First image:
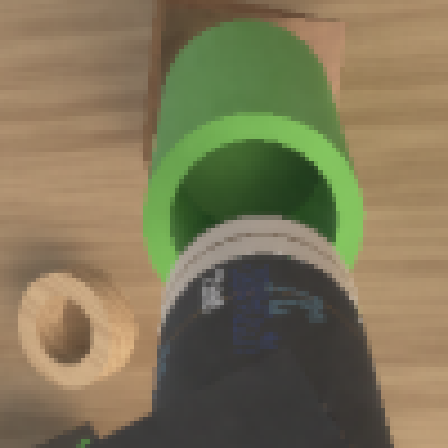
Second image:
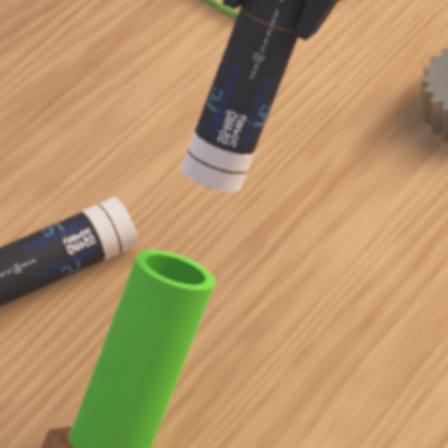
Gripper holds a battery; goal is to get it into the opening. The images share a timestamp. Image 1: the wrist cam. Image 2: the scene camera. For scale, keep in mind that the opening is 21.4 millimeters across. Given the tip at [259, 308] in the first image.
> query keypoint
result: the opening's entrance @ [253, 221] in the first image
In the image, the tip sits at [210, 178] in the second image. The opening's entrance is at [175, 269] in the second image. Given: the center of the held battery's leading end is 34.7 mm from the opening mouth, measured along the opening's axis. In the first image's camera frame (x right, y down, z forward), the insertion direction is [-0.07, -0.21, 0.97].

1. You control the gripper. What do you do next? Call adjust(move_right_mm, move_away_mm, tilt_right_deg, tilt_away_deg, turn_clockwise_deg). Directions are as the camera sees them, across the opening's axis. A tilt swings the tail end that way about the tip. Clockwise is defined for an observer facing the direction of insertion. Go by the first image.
adjust(-0.1, 0.1, 0, 0, 0)

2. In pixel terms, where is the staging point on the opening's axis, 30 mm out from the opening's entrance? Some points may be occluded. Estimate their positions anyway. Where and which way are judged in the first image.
[258, 296]

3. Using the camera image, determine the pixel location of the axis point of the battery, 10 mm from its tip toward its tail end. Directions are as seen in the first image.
[262, 340]

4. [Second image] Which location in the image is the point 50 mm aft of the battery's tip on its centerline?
[261, 43]

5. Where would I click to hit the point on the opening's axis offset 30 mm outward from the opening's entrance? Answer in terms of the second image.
[205, 191]

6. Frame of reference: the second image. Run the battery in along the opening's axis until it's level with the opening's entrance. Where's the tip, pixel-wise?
[175, 269]

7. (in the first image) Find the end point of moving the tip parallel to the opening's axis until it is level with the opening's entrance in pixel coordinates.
[254, 220]
